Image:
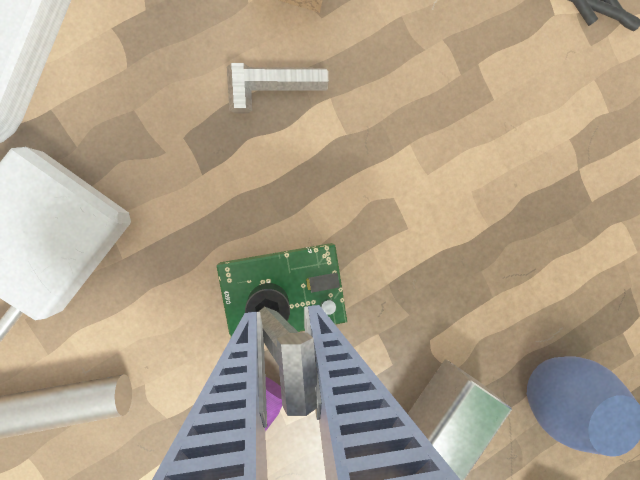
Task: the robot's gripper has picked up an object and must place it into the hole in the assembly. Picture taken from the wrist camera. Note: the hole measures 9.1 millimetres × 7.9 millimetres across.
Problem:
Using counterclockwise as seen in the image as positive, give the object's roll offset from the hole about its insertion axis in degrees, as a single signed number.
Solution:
-5

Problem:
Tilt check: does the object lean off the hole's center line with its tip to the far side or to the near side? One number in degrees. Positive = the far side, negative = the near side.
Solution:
3

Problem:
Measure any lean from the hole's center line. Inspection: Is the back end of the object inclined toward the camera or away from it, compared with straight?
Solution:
The back end is inclined 3° toward the camera.

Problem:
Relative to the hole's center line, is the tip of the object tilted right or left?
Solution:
Left

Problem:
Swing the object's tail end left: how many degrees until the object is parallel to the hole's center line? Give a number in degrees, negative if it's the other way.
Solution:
13

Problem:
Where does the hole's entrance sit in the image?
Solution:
(267,311)

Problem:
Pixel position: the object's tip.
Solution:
(265,319)

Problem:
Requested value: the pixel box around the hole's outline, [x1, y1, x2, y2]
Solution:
[255, 299, 279, 323]

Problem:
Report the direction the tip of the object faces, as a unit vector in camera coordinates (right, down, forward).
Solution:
[-0.35, -0.04, 0.94]

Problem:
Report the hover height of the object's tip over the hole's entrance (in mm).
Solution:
11.5

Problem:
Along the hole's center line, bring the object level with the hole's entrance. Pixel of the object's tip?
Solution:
(266,309)

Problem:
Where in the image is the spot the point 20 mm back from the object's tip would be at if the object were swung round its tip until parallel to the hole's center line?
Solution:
(263,342)

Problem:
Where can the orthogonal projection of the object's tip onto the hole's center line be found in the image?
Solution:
(266,321)

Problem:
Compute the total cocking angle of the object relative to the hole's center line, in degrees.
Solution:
13
